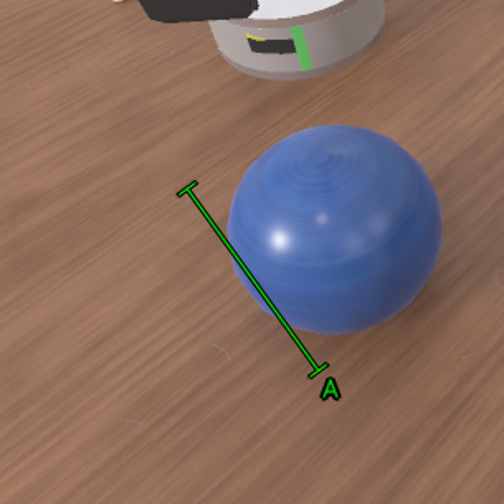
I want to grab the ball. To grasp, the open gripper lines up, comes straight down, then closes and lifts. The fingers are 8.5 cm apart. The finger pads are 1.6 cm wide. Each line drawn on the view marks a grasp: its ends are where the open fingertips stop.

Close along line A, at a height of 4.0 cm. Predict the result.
It slips out as the fingers close.
